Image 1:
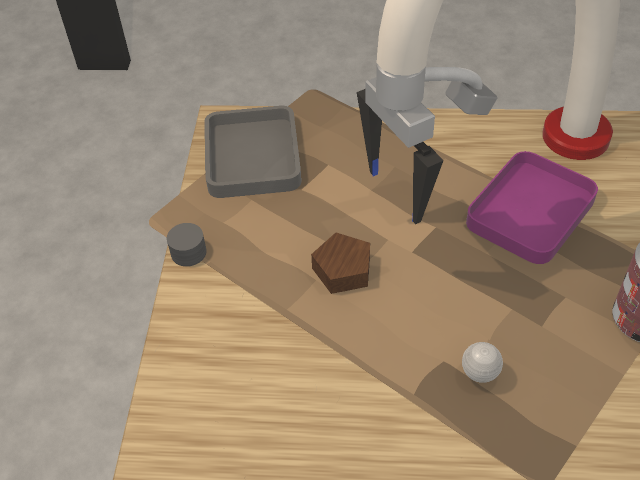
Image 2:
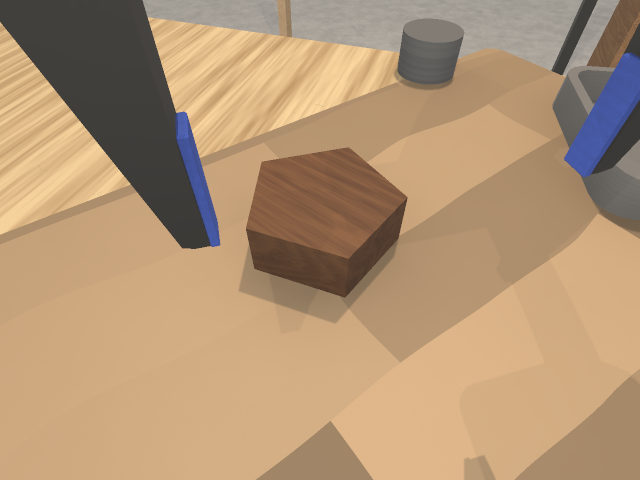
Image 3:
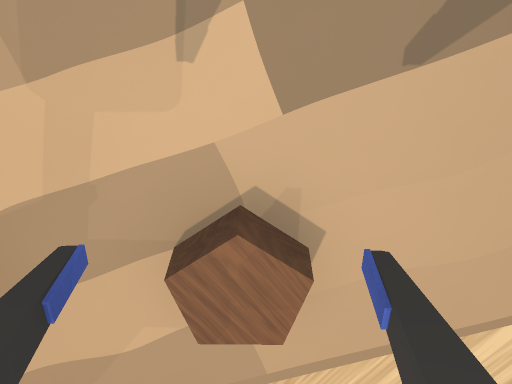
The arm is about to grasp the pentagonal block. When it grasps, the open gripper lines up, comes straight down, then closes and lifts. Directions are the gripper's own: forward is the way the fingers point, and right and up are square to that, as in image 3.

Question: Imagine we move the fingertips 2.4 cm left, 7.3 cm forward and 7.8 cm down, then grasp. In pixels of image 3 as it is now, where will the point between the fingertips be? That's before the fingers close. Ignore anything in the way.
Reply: (192, 293)

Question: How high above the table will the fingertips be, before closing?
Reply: 1.5 cm

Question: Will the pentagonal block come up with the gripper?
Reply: No

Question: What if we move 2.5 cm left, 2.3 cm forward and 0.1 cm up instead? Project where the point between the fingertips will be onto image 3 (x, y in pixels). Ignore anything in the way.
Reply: (157, 213)

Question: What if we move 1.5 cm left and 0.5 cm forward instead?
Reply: (178, 244)

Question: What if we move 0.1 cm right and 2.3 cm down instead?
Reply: (230, 313)

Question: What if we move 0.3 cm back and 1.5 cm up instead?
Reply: (222, 217)

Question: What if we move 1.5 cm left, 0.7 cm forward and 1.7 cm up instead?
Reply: (172, 192)

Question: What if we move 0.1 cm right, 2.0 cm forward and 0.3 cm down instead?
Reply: (231, 227)

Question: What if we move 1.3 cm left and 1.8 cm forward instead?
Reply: (188, 223)
